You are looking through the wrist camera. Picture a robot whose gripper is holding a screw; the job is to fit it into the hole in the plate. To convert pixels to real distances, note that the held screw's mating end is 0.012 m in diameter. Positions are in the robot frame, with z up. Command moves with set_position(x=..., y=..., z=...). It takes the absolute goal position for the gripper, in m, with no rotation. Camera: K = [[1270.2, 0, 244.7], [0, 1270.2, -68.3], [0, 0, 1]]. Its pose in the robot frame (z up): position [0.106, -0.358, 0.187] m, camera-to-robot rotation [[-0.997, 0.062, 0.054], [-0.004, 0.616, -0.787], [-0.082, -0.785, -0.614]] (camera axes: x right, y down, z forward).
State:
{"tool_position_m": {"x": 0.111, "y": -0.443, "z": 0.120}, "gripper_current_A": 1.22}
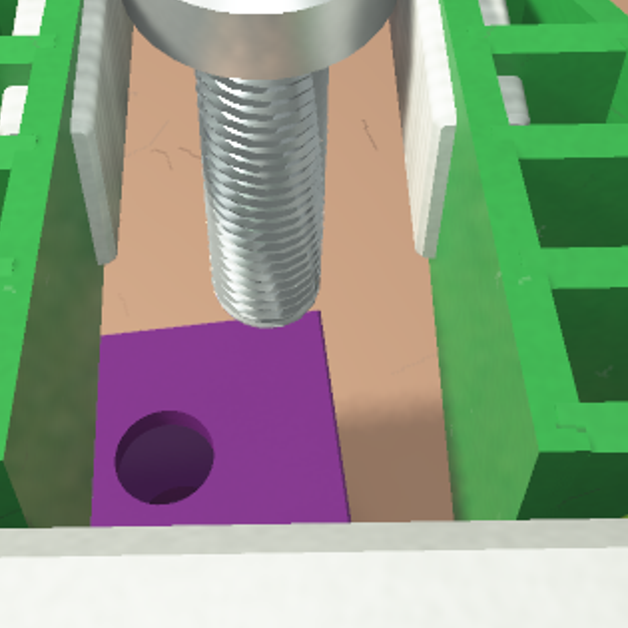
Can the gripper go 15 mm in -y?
set_position(x=0.111, y=-0.458, z=0.120)
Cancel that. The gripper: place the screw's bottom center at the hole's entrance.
set_position(x=0.126, y=-0.443, z=0.085)
